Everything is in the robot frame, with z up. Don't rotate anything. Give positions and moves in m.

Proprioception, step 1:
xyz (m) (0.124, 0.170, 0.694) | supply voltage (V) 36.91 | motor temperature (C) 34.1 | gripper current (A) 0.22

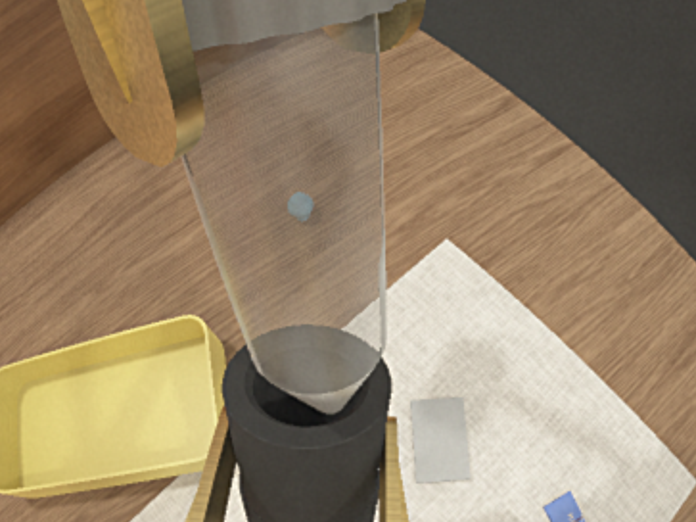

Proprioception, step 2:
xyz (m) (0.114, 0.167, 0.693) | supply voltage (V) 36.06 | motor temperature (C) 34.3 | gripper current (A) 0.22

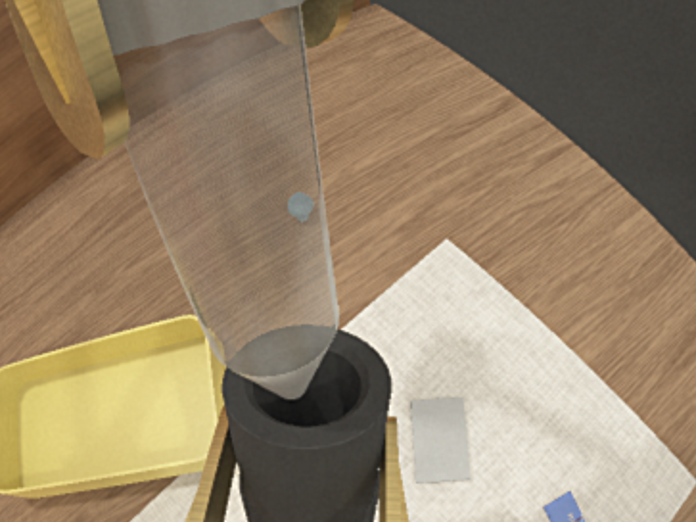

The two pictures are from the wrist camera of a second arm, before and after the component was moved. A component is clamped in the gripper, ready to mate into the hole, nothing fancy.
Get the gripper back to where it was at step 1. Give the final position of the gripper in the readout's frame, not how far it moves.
(0.124, 0.170, 0.694)
